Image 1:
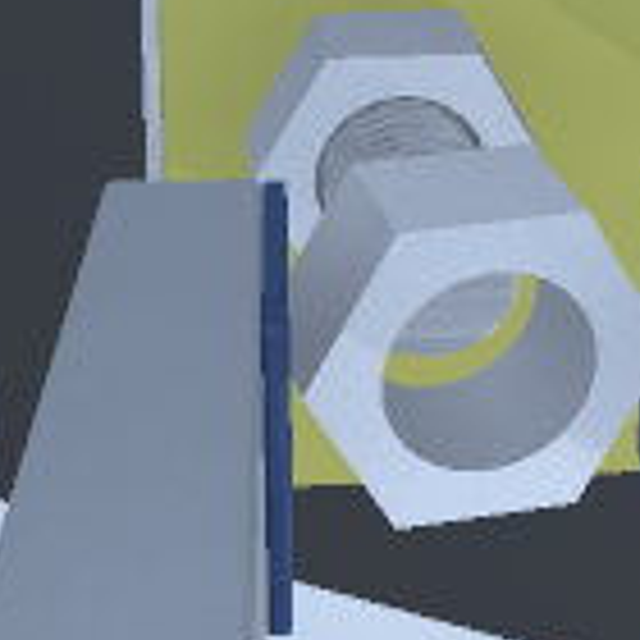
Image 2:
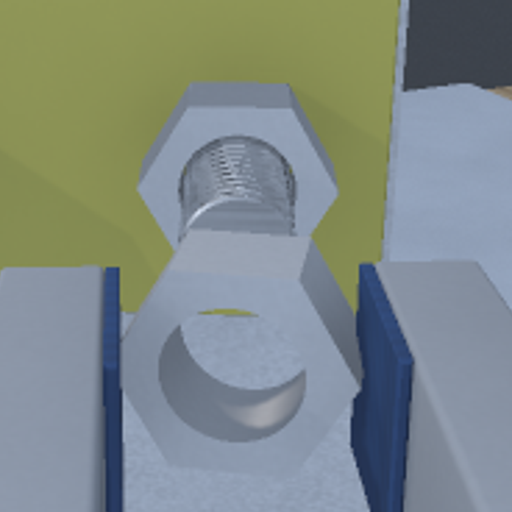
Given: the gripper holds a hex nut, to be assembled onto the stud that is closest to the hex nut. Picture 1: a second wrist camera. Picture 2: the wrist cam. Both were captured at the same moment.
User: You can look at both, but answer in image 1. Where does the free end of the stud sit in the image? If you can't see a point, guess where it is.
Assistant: (434, 282)
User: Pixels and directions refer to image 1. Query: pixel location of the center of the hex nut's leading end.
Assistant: (437, 293)
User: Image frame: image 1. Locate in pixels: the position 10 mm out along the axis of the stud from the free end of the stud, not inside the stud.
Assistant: (456, 354)
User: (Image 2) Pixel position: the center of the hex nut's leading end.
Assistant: (248, 327)
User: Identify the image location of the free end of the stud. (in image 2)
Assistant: (237, 251)
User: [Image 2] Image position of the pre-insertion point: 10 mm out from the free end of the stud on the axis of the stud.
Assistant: (237, 293)
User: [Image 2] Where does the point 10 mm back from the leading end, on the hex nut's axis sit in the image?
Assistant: (231, 375)
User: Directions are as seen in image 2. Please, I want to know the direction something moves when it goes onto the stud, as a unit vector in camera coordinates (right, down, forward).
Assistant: [0.08, -0.38, 0.92]
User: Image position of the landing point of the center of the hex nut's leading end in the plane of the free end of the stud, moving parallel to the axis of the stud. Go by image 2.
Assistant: (247, 287)
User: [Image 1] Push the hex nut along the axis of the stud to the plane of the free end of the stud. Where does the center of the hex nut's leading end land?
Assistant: (418, 230)
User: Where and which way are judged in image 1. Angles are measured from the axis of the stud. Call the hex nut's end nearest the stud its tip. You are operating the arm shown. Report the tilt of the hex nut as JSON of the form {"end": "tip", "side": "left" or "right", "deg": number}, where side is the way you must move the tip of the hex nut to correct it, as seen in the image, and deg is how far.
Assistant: {"end": "tip", "side": "right", "deg": 8.6}
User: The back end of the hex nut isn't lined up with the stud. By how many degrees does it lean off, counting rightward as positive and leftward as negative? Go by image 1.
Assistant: +8.6°
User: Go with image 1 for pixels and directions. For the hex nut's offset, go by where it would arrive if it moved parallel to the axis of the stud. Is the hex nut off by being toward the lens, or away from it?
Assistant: Toward the lens, 4.0 mm.
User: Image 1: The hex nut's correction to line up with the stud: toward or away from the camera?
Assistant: Away
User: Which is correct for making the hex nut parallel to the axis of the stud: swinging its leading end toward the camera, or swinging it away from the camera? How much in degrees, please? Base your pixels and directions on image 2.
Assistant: toward, 0.8°
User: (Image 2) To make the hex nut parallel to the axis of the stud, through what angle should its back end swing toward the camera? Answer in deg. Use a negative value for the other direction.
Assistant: -0.8
